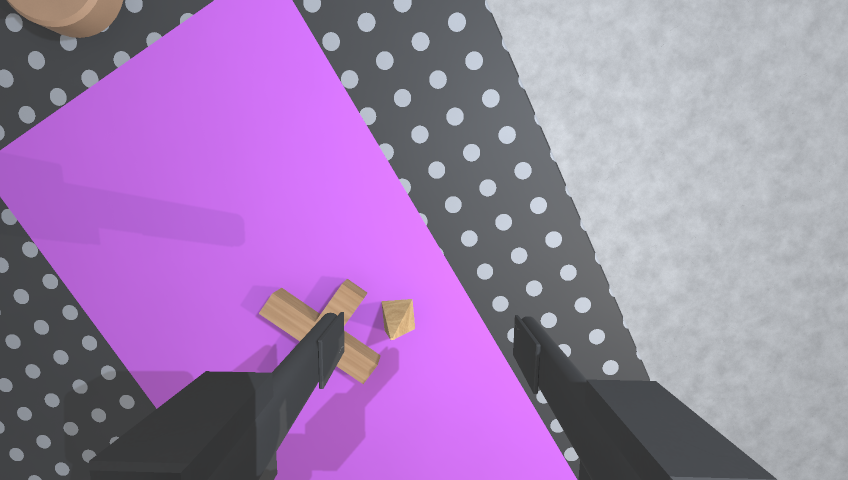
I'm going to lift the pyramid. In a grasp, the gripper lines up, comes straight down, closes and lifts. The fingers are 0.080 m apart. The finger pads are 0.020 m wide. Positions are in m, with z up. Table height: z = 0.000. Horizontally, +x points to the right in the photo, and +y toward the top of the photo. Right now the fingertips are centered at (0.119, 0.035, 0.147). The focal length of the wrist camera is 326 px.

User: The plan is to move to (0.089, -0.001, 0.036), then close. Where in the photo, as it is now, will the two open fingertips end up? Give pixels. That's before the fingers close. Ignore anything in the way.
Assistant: (344, 318) and (441, 320)

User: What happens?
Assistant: It's held firmly, and lifts cleanly.
